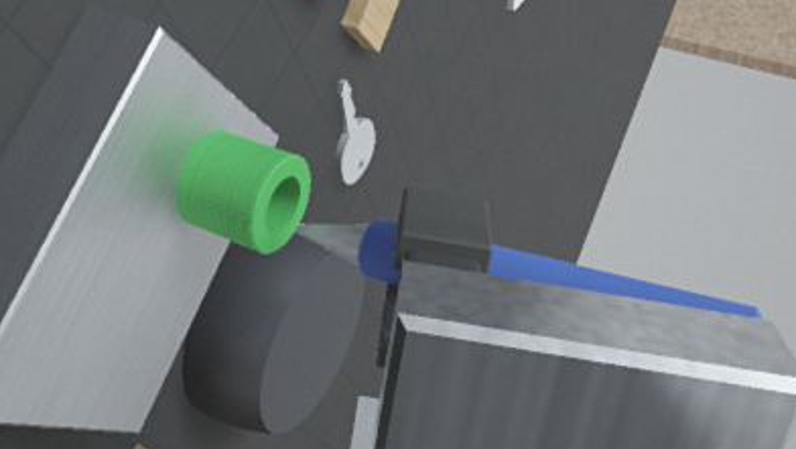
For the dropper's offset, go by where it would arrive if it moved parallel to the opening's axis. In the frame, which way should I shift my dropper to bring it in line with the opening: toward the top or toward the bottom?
top
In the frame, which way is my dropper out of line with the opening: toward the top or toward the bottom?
bottom
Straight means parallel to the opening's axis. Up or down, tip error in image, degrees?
Down 6.1°
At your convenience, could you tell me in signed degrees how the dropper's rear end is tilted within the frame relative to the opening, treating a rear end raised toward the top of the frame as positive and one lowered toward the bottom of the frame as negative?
+6.1°
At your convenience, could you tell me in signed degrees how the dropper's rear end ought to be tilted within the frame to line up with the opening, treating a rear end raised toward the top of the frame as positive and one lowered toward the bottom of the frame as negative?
-6.1°
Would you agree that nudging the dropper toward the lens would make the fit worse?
Yes
